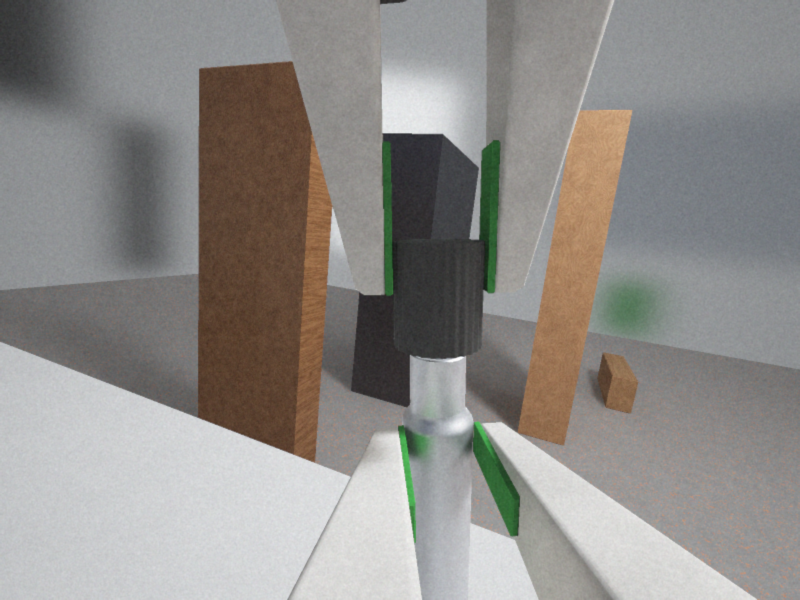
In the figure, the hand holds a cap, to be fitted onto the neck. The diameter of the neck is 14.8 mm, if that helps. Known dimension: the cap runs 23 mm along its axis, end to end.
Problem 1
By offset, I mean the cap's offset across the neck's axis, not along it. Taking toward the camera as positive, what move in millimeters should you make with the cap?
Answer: -14 mm
